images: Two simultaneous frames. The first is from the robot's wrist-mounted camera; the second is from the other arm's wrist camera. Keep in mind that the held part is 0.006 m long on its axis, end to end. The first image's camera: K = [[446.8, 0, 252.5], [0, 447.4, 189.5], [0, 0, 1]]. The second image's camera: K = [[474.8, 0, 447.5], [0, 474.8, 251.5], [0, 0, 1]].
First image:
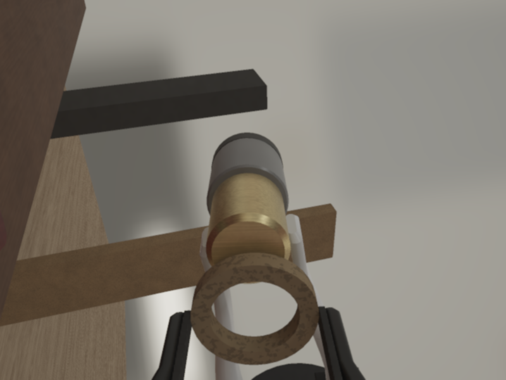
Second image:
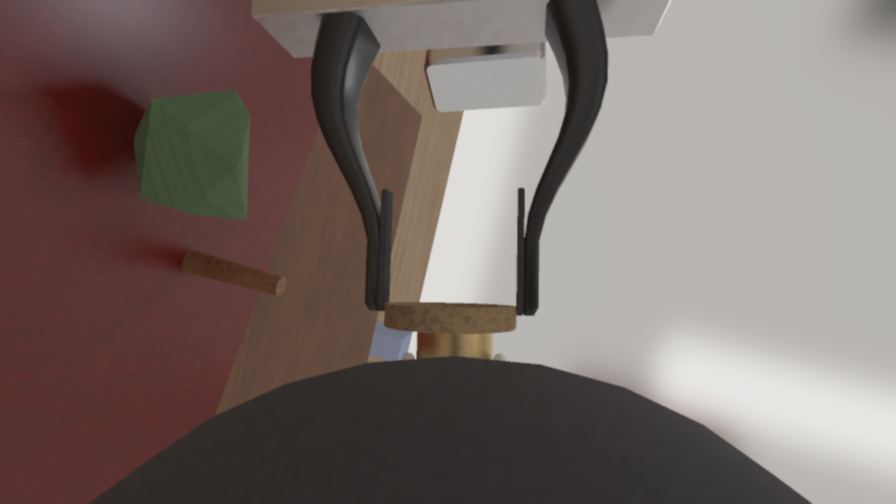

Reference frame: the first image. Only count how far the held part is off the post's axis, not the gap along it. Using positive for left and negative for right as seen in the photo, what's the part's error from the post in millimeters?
-1.3 mm

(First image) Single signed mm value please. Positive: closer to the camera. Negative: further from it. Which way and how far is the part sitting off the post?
-15.9
